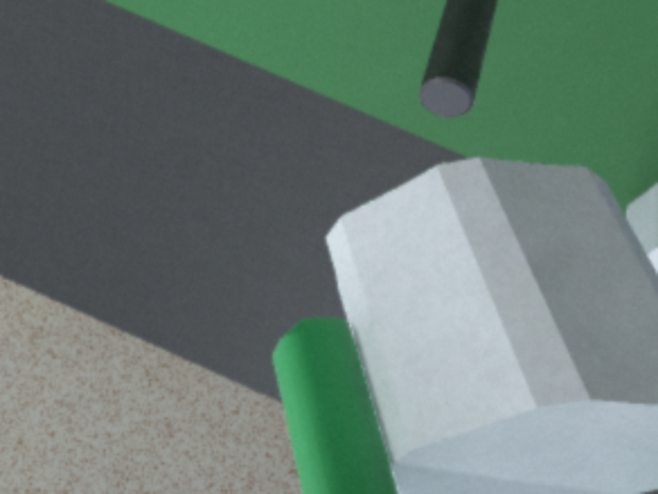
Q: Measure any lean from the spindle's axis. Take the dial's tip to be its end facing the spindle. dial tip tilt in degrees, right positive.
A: -28
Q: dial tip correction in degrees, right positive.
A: 28
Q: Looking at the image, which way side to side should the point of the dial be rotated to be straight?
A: Right
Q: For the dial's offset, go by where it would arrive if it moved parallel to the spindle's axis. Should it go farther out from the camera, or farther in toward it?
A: Farther out from the camera, 5.1 mm.
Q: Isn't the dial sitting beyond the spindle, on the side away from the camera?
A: No
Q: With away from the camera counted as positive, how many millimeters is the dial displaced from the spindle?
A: -5.1 mm
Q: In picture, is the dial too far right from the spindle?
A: Yes
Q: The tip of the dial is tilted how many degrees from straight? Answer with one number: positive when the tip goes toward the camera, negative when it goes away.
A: +9°
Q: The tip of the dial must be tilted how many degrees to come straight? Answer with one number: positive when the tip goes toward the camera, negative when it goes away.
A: -9°
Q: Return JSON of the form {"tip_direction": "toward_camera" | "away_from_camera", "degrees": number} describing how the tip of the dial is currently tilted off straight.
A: {"tip_direction": "toward_camera", "degrees": 9}
